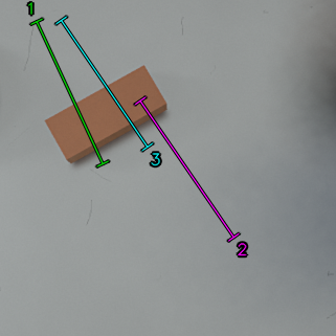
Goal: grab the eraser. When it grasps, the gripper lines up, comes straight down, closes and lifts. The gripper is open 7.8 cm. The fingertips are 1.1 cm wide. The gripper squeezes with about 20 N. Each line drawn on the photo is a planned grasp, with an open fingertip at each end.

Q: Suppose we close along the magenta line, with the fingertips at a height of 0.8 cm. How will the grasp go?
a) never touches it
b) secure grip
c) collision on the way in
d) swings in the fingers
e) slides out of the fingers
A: c
